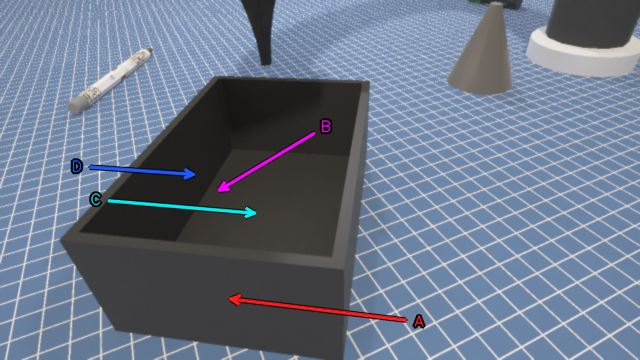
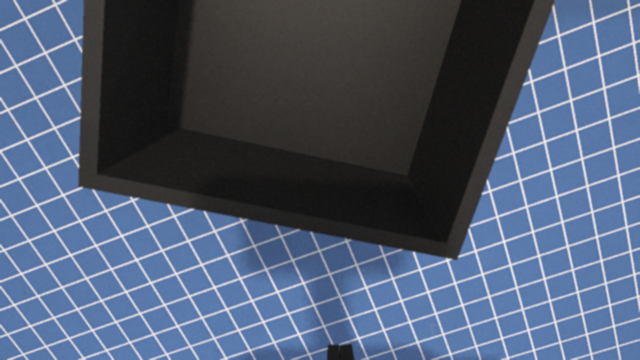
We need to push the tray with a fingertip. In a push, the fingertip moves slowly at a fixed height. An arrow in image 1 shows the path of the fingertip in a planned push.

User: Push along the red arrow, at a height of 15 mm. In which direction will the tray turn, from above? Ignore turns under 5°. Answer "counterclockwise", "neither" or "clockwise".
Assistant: clockwise
